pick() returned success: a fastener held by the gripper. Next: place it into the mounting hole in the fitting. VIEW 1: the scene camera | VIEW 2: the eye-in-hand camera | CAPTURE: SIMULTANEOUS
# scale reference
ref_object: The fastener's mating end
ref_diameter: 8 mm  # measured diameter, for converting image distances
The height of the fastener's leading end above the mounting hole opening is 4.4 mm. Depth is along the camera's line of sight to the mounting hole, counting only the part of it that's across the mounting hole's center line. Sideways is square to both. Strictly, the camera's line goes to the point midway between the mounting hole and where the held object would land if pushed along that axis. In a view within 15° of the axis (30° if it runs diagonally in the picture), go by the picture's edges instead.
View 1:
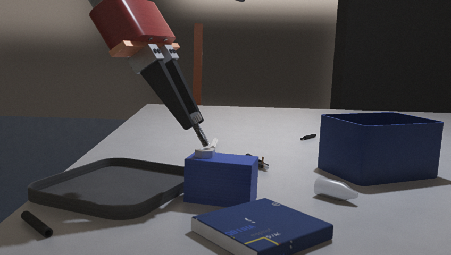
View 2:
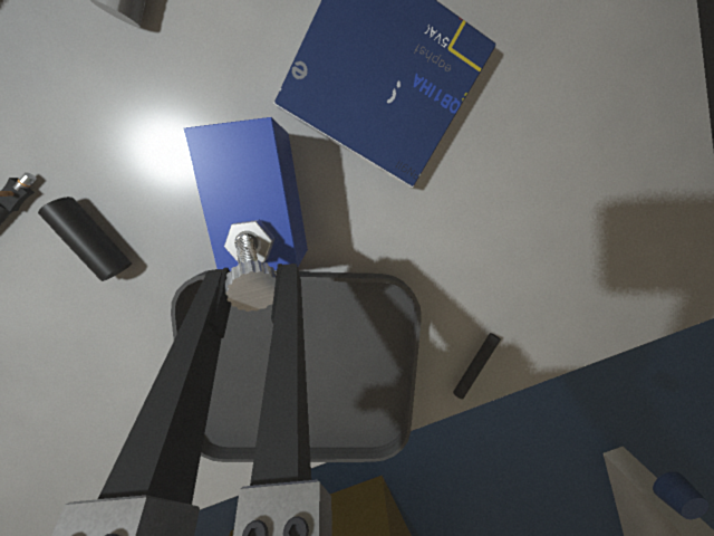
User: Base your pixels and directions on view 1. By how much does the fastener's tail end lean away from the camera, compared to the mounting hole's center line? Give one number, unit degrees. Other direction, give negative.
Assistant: -9
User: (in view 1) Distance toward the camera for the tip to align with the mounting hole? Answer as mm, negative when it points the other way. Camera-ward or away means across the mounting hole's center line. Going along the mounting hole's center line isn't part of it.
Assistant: -0.5
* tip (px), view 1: (206, 144)
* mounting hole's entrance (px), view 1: (205, 148)
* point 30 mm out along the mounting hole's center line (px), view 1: (205, 120)
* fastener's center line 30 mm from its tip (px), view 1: (193, 120)
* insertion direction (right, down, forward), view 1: [-0.03, 0.98, 0.17]
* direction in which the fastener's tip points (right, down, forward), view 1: [0.45, 0.84, 0.31]
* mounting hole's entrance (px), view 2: (247, 243)
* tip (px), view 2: (244, 242)
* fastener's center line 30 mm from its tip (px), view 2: (252, 283)
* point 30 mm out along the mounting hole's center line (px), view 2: (224, 257)
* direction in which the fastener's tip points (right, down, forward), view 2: [-0.36, -0.58, 0.73]
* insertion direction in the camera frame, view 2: [-0.04, -0.24, 0.97]
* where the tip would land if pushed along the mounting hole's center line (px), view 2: (247, 240)
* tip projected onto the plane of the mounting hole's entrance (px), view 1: (206, 149)
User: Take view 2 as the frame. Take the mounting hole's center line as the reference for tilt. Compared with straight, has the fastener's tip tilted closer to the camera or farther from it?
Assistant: Farther from the camera.
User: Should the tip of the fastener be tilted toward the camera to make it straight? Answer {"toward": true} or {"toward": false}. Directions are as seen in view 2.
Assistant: {"toward": true}
